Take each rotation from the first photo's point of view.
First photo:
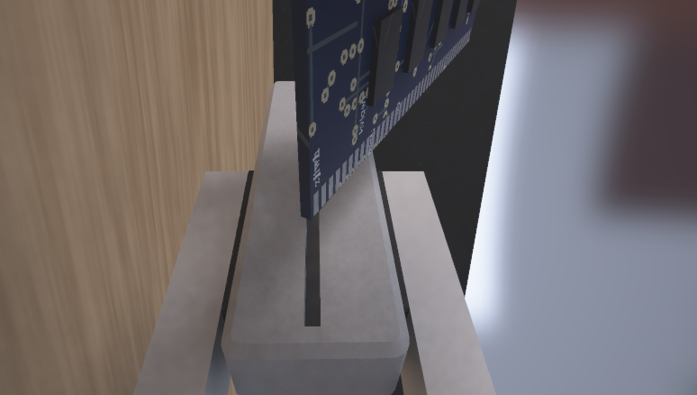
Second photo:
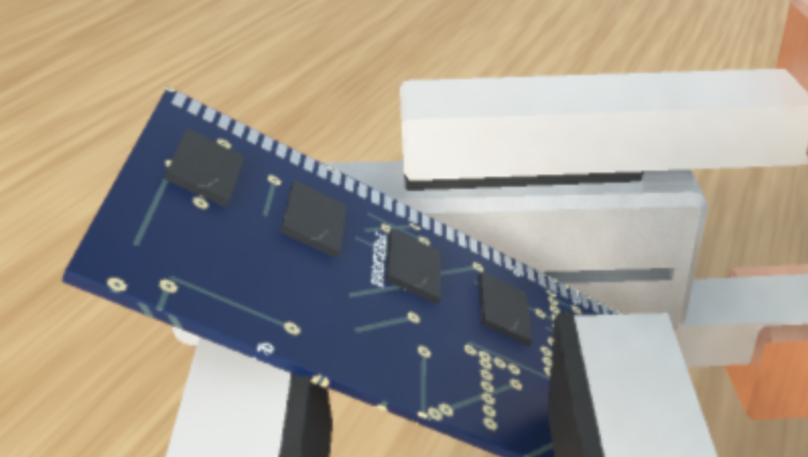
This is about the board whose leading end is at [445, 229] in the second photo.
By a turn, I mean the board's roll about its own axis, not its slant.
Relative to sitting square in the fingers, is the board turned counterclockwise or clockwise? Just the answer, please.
Clockwise
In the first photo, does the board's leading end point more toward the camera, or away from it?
Away
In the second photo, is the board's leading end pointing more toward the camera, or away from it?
Away
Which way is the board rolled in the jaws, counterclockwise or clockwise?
Clockwise
